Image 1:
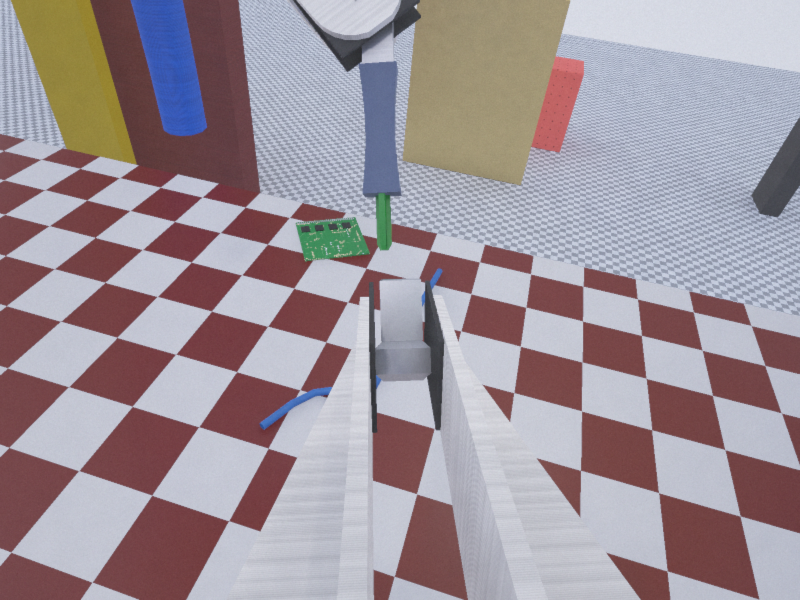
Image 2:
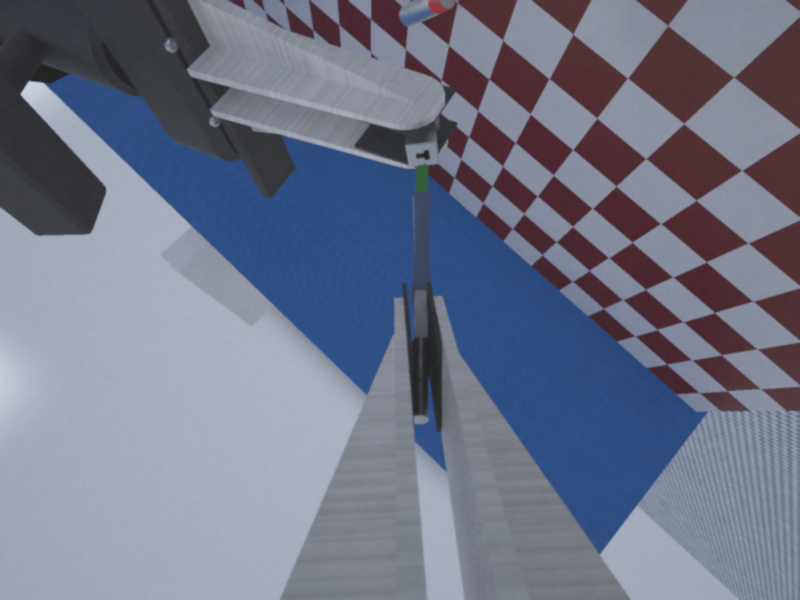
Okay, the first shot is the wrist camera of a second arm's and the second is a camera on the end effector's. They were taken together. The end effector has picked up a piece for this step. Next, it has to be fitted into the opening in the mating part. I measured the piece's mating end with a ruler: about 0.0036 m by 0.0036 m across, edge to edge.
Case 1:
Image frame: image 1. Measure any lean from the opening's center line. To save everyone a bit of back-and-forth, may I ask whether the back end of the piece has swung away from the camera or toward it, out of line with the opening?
Toward

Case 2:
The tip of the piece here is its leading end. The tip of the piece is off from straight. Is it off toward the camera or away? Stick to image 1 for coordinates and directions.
away

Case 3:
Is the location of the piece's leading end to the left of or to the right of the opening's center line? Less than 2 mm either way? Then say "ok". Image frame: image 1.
Left

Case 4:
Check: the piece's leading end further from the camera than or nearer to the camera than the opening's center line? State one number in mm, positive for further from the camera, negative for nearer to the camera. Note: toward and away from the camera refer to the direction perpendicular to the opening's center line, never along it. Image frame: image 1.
0

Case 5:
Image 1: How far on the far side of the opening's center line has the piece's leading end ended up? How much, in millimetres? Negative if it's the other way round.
0

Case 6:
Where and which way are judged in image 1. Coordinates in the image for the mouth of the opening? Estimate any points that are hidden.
[399, 280]

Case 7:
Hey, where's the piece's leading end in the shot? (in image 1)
[384, 250]

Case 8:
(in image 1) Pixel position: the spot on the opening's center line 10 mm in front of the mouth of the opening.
[398, 240]

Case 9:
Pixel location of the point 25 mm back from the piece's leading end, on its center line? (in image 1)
[381, 148]

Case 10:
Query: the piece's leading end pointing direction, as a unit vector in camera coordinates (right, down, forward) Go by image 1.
[0.03, 1.00, -0.01]

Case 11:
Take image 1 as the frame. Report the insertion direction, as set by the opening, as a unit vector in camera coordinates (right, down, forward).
[0.03, 1.00, -0.08]

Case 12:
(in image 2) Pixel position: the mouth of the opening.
[422, 155]

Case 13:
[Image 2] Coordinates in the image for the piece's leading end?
[422, 165]

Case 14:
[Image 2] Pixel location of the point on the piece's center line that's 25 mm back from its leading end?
[421, 233]

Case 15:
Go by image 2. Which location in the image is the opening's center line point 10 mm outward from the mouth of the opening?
[424, 179]

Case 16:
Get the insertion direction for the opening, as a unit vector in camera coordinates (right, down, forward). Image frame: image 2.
[-0.04, -0.88, 0.48]

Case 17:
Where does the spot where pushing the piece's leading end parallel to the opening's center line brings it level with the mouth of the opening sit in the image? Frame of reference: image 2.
[420, 147]

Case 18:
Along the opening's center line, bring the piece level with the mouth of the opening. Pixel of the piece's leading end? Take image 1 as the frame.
[384, 281]

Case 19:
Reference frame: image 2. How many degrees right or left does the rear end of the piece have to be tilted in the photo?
3.9° right.

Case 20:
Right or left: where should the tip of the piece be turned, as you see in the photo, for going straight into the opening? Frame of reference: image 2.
left
